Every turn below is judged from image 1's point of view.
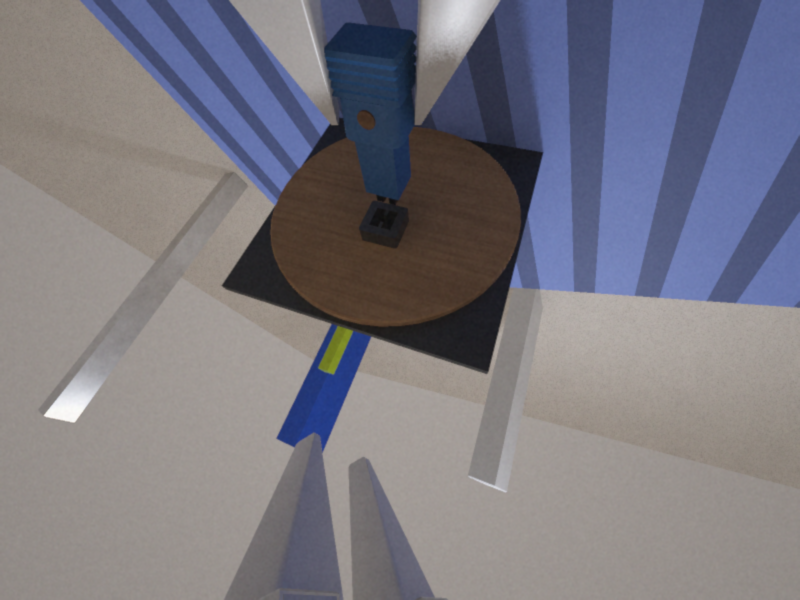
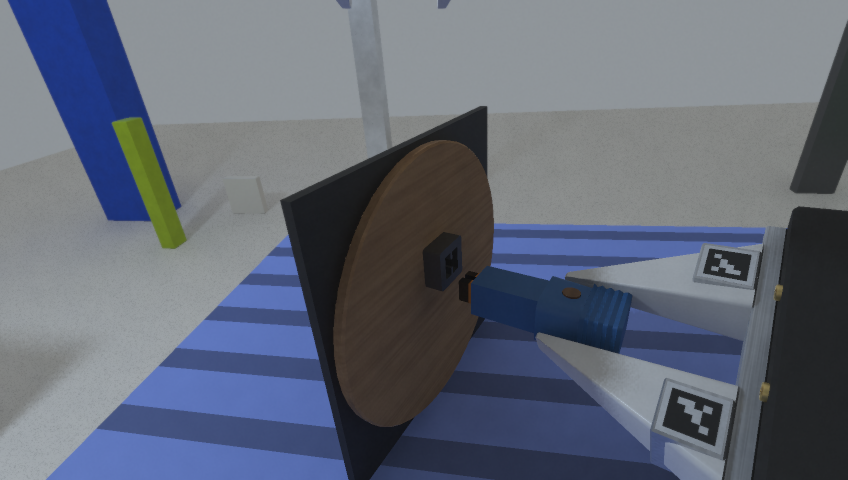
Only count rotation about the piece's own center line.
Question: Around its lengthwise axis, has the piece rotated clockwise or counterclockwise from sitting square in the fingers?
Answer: clockwise
